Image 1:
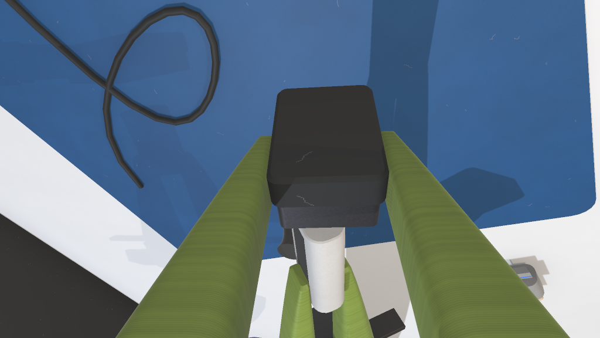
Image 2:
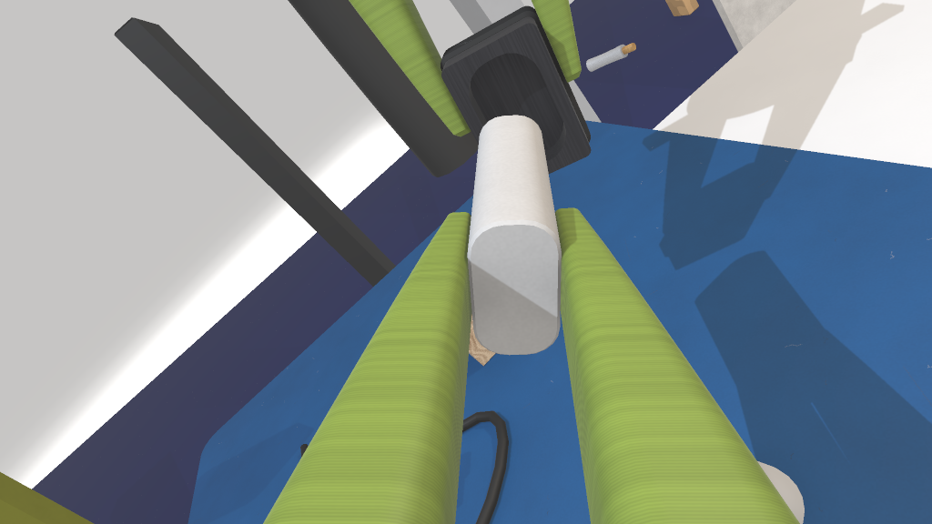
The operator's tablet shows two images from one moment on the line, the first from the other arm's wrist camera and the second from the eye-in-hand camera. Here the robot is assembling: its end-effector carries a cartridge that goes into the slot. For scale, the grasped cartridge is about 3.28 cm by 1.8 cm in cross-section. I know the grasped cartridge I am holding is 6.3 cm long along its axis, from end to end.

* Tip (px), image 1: [315, 212]
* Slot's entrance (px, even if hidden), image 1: [327, 176]
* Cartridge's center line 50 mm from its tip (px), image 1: [319, 272]
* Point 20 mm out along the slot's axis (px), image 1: [328, 210]
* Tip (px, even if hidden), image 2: [511, 169]
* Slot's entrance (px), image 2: [518, 114]
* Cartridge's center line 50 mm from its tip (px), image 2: [514, 259]
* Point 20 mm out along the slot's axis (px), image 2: [519, 135]
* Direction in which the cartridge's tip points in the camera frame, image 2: [0.05, -0.53, 0.85]
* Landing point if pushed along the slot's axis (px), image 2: [510, 137]
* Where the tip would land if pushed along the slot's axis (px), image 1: [312, 166]

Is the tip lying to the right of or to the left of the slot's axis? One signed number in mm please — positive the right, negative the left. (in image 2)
-3

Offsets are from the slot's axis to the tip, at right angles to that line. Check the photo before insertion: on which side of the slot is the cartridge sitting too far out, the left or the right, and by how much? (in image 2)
The left, 3 mm

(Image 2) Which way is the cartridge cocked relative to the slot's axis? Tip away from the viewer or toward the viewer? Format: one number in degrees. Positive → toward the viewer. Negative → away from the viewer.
0

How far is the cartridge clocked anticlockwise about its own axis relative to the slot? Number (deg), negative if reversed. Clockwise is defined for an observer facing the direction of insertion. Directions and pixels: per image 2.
-24

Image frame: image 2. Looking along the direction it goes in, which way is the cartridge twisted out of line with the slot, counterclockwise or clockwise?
It's twisted 24° clockwise out of line.

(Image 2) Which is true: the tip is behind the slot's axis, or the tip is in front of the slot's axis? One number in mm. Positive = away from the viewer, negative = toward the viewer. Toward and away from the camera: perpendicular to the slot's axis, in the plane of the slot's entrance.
8

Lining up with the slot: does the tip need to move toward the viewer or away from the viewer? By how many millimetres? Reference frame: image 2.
Toward, 8 mm
